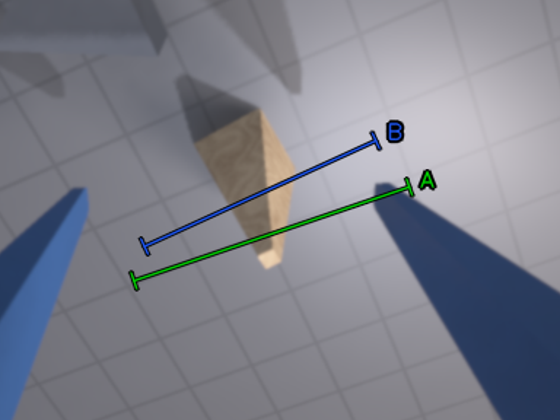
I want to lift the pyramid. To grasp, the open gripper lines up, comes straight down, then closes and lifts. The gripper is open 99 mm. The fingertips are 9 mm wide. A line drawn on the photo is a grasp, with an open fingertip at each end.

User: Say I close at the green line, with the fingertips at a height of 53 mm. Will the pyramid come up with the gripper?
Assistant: Yes
